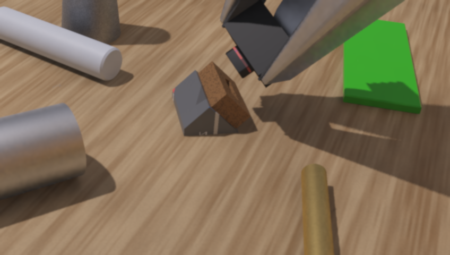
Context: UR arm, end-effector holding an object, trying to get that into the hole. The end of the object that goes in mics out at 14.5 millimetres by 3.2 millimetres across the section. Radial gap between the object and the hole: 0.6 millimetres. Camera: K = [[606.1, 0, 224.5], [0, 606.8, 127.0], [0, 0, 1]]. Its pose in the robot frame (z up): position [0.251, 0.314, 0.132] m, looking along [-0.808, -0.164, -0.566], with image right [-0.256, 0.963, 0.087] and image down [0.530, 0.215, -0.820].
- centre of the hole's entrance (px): (231, 87)
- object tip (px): (232, 64)
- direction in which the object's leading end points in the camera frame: [-0.83, 0.56, 0.06]
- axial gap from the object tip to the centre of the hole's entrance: 8 mm
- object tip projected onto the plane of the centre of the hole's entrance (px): (218, 76)

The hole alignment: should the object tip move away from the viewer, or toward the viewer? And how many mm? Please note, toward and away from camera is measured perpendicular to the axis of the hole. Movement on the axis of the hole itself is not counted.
Can't tell exactly from this view: somewhere between 3 mm toward and 7 mm away. I'd look again from closer, or from another side.

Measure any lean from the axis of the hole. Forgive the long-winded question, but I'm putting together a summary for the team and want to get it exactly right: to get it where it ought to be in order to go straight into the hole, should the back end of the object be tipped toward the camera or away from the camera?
Toward

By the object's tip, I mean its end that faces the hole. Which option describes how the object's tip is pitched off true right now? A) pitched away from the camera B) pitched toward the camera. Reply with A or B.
B

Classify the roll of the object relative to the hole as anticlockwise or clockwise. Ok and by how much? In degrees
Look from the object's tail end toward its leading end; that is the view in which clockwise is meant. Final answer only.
anticlockwise, 33°

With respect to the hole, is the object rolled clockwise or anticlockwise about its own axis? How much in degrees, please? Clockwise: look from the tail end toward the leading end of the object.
anticlockwise, 33°

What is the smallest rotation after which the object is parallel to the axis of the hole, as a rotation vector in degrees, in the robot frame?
[8, 8, -3]

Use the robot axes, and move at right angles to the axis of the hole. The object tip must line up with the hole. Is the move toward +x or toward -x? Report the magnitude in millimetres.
-x, 3 mm

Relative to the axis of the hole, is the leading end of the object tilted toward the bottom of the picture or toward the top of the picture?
up

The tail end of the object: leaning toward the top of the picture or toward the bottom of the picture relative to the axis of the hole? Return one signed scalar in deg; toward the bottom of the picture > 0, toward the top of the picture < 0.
6

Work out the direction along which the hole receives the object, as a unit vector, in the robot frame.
[0.33, -0.62, -0.71]

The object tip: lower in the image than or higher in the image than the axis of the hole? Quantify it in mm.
higher, 7 mm

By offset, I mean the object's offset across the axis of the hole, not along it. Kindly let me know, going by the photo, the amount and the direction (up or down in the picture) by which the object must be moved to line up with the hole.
Down, 7 mm
